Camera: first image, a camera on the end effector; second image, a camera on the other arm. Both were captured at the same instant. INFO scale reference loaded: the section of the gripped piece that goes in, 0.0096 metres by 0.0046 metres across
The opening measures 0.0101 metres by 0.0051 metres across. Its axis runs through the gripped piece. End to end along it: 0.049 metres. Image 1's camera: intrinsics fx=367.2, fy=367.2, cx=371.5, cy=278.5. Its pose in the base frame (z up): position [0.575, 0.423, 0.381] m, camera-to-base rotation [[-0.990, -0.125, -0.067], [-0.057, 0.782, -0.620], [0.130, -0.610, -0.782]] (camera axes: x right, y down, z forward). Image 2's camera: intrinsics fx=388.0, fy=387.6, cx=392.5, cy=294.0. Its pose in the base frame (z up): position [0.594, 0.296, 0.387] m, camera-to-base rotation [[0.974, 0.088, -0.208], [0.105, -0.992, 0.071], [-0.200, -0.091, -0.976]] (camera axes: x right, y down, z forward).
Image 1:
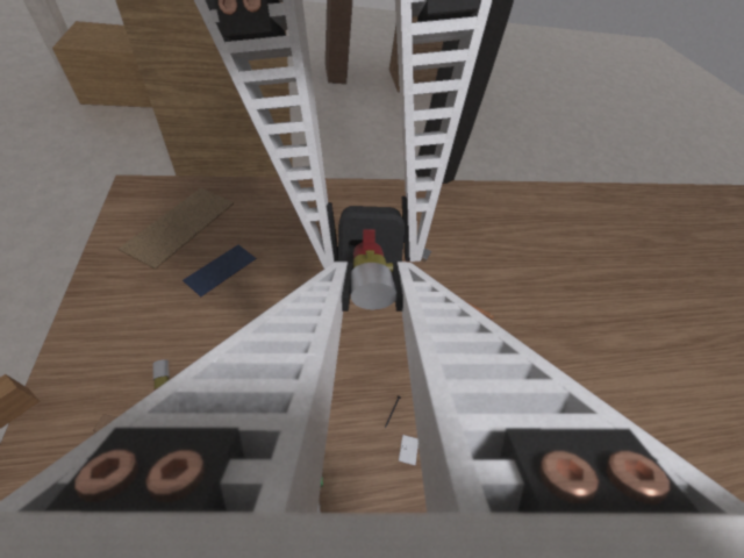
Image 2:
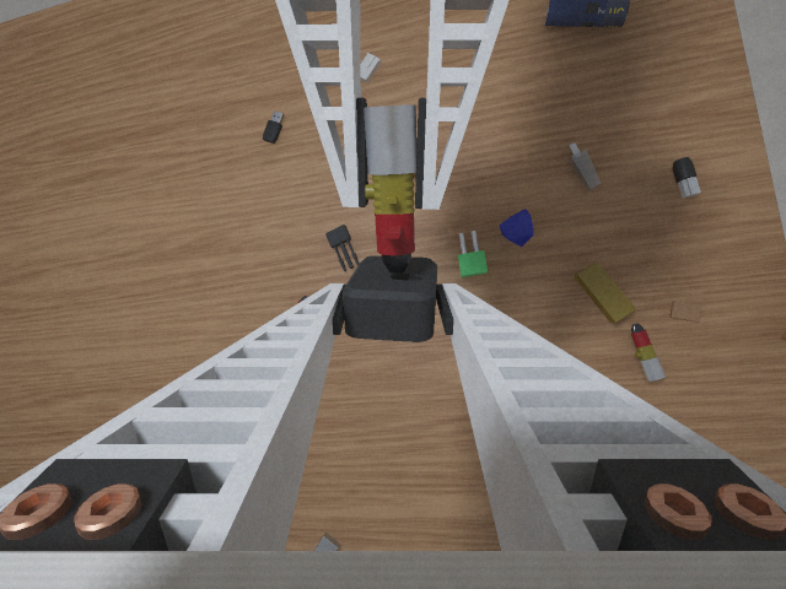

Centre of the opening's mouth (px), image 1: (359, 246)
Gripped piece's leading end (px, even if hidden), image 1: (367, 247)
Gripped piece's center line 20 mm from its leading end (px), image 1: (369, 263)
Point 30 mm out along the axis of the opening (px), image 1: (358, 271)
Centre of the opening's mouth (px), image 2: (406, 276)
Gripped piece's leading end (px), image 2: (396, 271)
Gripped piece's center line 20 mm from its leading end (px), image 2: (394, 210)
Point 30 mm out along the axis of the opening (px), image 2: (408, 182)
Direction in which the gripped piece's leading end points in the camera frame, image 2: [0.05, 0.92, 0.40]
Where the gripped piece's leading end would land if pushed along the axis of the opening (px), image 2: (396, 276)
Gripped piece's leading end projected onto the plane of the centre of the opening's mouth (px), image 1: (367, 246)

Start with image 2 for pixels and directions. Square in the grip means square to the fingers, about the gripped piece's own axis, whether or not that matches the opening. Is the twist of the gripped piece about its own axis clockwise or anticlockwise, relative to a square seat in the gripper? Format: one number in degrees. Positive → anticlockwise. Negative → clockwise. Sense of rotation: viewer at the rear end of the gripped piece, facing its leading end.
0

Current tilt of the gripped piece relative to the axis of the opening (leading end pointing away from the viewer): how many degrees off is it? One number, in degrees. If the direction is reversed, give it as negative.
0

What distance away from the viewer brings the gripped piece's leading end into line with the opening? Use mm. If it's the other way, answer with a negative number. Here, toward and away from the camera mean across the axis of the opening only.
0

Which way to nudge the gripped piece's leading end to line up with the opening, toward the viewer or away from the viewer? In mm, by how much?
0 mm

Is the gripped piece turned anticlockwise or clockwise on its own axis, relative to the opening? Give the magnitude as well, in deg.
Anticlockwise, 2°

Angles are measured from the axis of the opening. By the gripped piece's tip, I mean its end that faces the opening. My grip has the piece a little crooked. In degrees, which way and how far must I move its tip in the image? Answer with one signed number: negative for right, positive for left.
2°

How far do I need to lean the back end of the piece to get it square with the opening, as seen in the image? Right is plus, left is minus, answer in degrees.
2°
